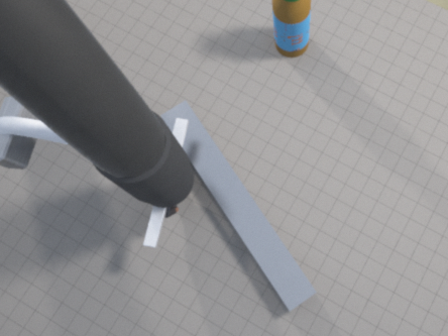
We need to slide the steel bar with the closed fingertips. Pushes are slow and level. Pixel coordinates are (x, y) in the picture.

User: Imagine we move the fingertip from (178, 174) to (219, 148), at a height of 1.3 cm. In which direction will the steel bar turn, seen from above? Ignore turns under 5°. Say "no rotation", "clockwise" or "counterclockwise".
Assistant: clockwise
